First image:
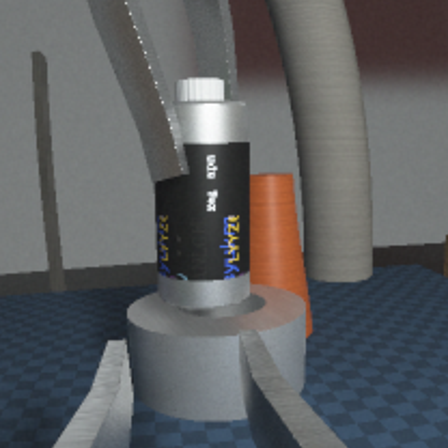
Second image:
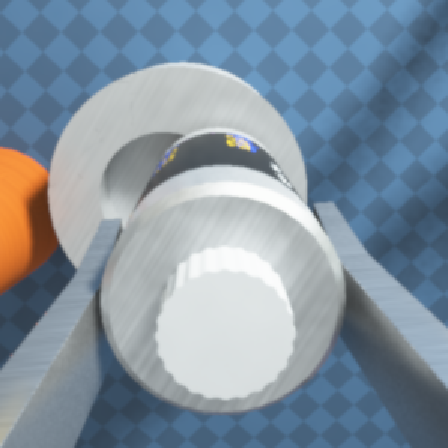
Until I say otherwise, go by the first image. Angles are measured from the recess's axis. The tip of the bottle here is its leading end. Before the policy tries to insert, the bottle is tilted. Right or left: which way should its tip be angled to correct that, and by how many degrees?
Right, 2 degrees
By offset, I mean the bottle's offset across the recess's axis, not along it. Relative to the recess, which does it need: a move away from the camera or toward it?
away
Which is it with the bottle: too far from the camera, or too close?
Too close to the camera, 19.1 mm.
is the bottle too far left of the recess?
yes
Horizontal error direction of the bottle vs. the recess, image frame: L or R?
L
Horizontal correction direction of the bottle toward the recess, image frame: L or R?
R
